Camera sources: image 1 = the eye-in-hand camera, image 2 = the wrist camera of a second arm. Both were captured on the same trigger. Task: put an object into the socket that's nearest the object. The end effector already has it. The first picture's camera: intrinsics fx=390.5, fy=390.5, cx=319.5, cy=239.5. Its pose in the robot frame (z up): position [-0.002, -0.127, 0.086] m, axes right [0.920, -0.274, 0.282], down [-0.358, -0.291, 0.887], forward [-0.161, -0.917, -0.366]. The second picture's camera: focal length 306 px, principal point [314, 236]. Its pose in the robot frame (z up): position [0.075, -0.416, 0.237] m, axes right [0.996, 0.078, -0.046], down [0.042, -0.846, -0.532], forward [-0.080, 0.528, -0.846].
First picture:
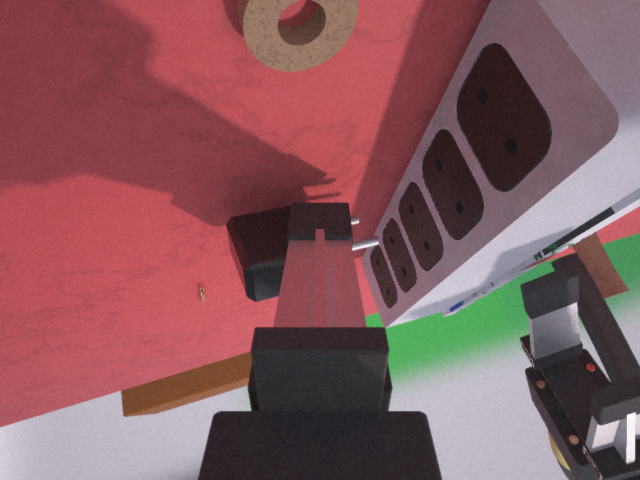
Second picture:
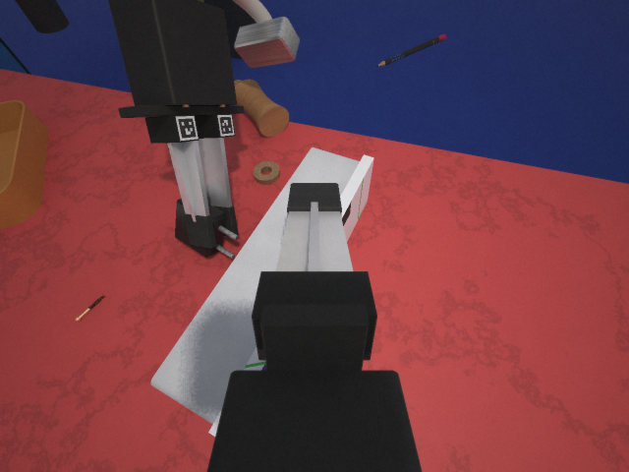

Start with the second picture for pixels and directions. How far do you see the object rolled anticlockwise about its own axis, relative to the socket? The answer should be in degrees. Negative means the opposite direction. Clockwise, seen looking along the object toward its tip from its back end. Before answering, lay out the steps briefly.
Across its tip, its midline runs from [233, 258] to [237, 236]
Matched to the socket, that would run from [238, 254] to [231, 240]
So it's rolled about 32° anticlockwise
Final answer: 32
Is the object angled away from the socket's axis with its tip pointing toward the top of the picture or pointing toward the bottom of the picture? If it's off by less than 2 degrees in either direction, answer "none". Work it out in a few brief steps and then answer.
Tip at [235, 247]
50 mm back along its center line: [191, 220]
If it were straight, that would be at [187, 226]
The difference has a component of 7.2 px toward the top of the picture
At about 1.16 px/mm, that's 7.2 / 1.16 = 6.2 mm
Its back end leans asin(6.2 / 50) = 7° that way, so its tip points toward the bottom of the picture
Final answer: down
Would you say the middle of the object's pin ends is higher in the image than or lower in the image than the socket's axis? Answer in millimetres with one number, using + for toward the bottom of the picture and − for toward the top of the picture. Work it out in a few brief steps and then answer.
Tip at [235, 247], socket at [258, 253]
Gap along the axis ≈ 23.2 mm
Pushed straight in, it lands at [259, 258]
Its miss has a component of 4.5 px toward the bottom of the picture
Scale that way ≈ 1.27 px/mm
Offset = 4.5 / 1.27 = 3.5 mm
Final answer: 3.5
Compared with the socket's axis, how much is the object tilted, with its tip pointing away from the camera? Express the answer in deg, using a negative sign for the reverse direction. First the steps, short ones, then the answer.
Tip at [235, 247]
50 mm back along its center line: [191, 220]
If it were straight, that would be at [187, 226]
The difference has a component of 0.3 px further from the camera
At about 0.74 px/mm, that's 0.3 / 0.74 = 0.4 mm
Its back end leans asin(0.4 / 50) = 0° that way
Final answer: 0
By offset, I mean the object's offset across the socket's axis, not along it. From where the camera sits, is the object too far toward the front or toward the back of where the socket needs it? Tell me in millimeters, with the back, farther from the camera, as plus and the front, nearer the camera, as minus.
+4.7 mm
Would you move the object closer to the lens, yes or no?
Yes
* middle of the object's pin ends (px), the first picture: [367, 229]
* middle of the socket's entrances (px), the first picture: [418, 227]
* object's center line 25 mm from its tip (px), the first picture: [316, 240]
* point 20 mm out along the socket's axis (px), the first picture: [378, 237]
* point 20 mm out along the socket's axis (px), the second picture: [237, 244]
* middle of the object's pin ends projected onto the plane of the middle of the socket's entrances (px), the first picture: [413, 218]
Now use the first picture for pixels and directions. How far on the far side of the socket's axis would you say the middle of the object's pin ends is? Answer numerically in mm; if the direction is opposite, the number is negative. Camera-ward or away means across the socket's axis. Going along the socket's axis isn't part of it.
3.5
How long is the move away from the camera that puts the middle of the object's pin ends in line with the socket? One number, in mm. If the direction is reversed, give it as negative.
-3.5
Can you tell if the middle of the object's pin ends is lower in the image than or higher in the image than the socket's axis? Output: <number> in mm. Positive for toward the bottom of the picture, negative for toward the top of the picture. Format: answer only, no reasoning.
-4.7
